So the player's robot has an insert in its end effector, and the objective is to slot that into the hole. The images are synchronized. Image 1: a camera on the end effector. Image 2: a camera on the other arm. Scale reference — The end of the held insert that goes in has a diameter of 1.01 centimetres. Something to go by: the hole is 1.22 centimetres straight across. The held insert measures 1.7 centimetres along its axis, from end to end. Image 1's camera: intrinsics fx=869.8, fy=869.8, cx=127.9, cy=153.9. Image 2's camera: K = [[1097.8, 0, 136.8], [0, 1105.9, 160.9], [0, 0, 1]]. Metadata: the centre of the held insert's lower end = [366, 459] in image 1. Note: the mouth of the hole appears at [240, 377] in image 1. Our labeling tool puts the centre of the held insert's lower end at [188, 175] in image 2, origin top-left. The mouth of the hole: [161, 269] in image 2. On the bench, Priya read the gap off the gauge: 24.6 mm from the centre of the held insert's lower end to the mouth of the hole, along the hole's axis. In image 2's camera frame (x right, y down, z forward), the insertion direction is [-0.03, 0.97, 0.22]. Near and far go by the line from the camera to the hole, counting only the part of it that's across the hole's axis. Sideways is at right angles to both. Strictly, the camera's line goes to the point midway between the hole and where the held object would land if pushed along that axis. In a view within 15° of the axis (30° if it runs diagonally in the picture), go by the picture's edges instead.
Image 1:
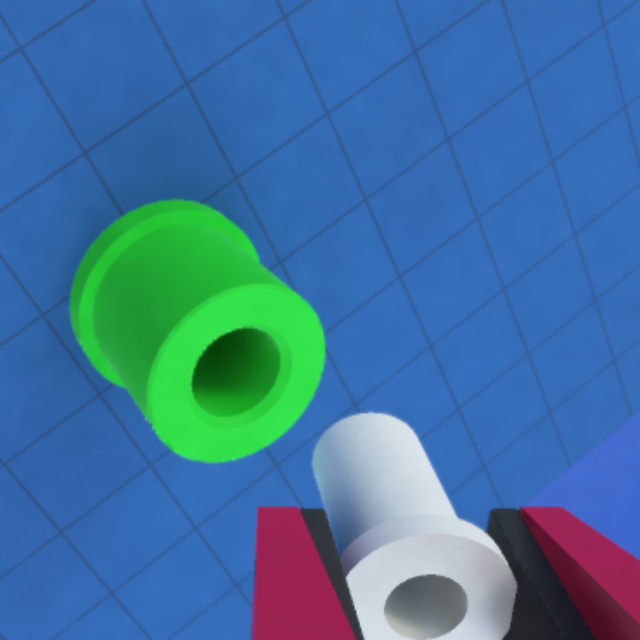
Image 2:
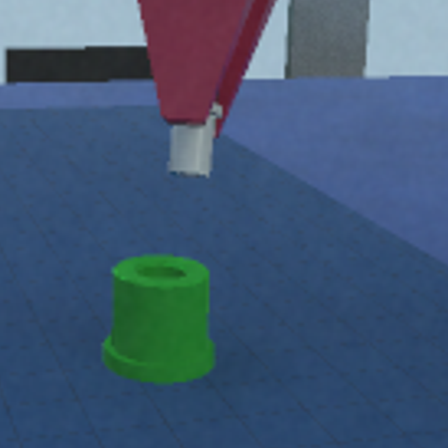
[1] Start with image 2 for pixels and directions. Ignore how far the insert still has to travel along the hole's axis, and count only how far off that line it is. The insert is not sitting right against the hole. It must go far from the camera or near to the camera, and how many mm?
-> Far from the camera, by 1 mm.
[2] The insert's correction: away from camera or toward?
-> Away from the camera.
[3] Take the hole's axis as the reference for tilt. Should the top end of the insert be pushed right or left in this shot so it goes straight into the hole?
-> Left.
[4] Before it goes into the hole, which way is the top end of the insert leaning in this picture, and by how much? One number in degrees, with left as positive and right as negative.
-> -4°
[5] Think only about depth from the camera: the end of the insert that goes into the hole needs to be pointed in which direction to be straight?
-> Away from the camera
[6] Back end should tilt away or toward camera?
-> toward
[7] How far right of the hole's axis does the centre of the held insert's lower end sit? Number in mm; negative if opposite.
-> +6
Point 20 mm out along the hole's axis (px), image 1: [335, 481]
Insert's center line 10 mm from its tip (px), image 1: [398, 538]
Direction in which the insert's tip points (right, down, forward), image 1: [0.00, -0.32, 0.95]
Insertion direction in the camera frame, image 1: [-0.36, -0.29, 0.89]
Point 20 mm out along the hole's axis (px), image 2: [164, 191]
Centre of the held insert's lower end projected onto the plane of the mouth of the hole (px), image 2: [185, 271]
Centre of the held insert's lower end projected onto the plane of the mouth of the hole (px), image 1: [241, 333]
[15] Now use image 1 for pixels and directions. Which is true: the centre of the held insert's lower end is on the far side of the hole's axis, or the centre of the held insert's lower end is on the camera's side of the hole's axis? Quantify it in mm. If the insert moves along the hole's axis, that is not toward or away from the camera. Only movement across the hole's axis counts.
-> 5 mm to the camera's side
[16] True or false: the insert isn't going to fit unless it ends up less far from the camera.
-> False
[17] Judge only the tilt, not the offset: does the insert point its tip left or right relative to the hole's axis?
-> Right
